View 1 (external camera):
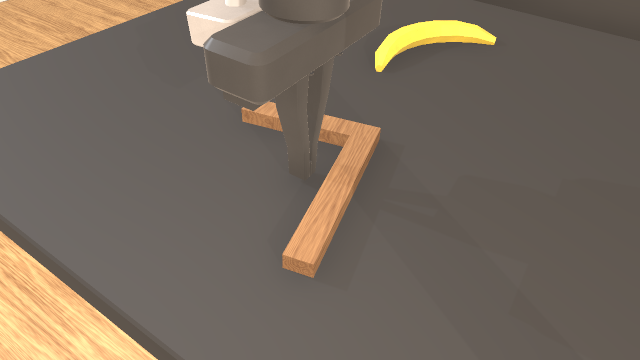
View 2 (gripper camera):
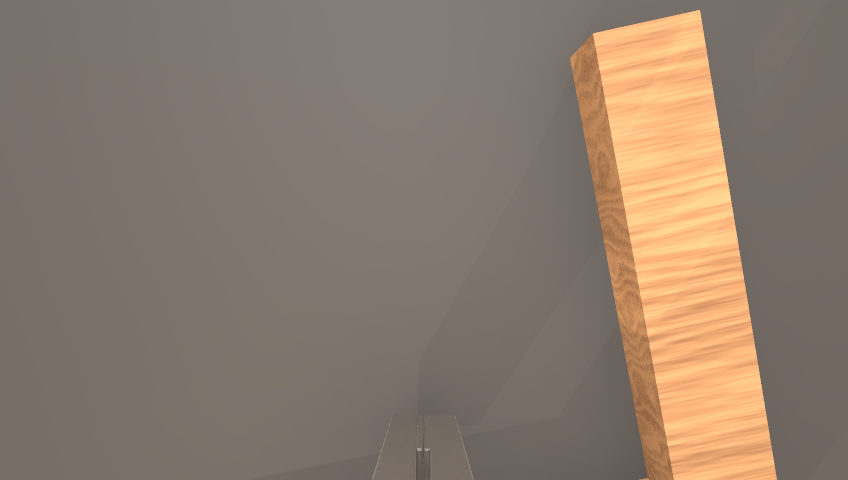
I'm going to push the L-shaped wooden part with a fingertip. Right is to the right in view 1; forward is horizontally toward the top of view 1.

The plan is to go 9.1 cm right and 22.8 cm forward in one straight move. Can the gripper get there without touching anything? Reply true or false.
false
